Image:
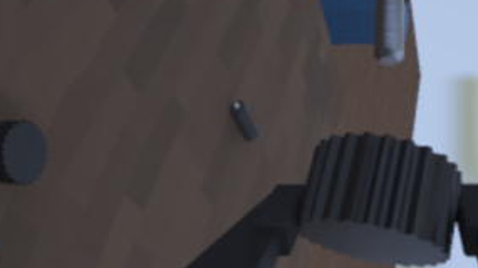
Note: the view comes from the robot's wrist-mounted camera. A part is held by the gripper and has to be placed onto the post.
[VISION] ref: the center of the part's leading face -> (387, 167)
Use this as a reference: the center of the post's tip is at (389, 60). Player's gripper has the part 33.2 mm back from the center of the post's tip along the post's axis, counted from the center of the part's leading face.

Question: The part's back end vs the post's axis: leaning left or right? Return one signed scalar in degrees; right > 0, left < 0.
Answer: -10

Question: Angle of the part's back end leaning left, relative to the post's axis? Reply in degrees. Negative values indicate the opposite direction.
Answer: +10

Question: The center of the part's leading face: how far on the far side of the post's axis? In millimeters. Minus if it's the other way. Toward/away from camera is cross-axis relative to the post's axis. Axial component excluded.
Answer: -8

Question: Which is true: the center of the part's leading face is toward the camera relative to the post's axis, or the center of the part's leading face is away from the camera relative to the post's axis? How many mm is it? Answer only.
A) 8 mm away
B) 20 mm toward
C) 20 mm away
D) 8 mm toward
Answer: D

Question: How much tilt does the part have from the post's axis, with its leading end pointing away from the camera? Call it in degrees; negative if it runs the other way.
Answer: +3

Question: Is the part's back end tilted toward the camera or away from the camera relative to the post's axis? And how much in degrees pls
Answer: toward, 3 deg
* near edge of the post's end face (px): (389, 56)
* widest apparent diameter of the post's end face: 18 px
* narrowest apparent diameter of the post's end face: 9 px
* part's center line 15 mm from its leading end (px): (375, 227)
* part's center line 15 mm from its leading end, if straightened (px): (387, 230)
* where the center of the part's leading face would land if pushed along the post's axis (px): (388, 45)
